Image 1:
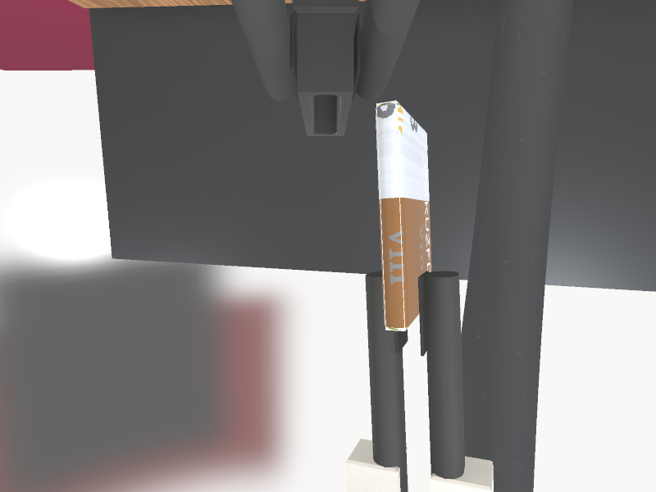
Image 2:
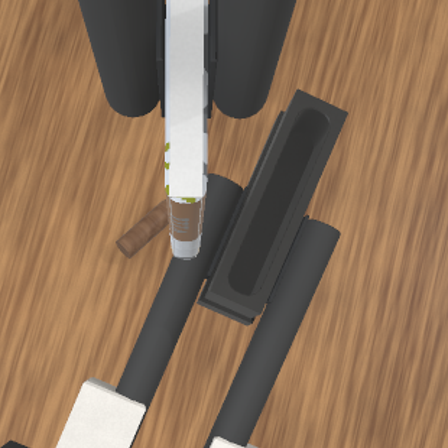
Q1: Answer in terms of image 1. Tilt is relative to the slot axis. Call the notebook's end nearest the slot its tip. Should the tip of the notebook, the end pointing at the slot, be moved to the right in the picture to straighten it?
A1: Yes
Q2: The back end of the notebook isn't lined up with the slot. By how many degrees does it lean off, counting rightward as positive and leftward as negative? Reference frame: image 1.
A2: +3°
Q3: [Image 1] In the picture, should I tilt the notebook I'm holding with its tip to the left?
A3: No
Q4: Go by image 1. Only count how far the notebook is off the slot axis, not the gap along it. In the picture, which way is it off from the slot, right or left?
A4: right
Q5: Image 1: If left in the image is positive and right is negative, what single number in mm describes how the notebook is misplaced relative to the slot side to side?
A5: -33.4 mm
